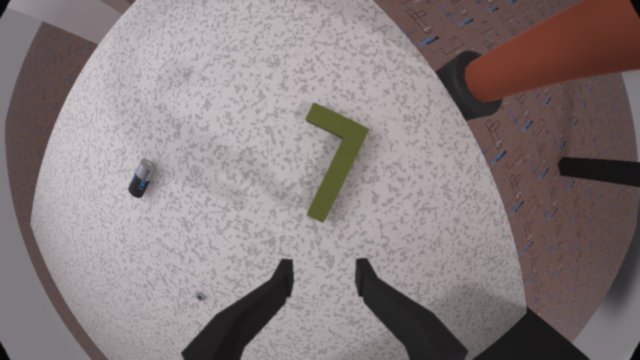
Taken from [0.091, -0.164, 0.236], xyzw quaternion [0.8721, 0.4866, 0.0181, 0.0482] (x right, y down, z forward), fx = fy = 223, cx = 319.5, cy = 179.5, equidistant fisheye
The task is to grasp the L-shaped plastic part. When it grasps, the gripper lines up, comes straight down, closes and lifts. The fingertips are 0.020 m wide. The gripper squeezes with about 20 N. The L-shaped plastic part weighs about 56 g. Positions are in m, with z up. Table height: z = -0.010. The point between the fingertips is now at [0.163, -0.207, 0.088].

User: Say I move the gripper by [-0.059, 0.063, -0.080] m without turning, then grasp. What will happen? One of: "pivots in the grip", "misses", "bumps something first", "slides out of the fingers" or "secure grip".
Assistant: secure grip
